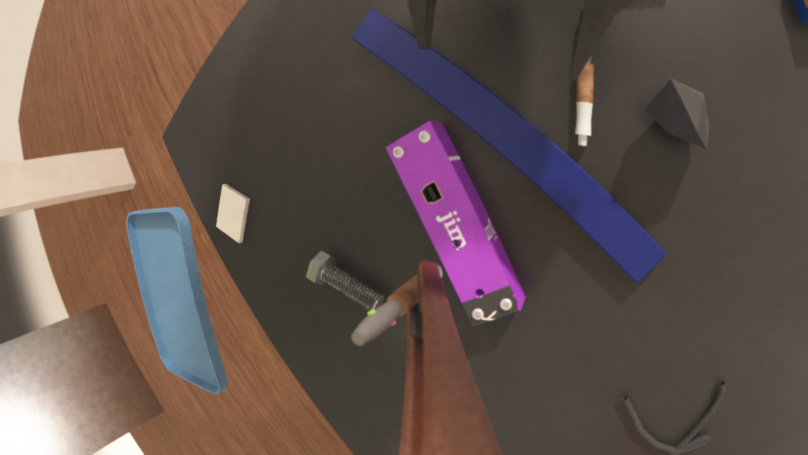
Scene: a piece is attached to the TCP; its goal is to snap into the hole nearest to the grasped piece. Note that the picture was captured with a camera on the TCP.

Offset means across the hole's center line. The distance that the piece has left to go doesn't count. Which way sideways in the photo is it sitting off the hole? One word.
right
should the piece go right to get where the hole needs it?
no
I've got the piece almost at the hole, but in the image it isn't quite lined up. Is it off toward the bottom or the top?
bottom
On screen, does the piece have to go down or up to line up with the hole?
Up
